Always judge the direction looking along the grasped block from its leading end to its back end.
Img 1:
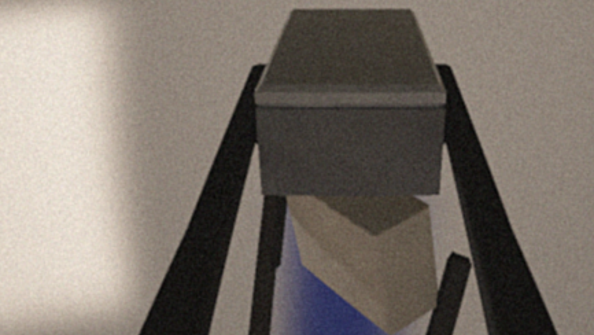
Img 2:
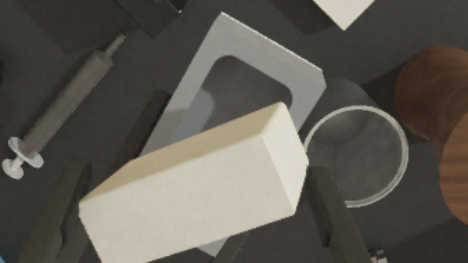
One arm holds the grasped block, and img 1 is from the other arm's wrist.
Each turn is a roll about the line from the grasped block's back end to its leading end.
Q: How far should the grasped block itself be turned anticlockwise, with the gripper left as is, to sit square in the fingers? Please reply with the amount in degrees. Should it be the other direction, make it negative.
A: 25

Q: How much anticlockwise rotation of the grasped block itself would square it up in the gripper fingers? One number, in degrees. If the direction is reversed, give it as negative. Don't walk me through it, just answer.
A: 25
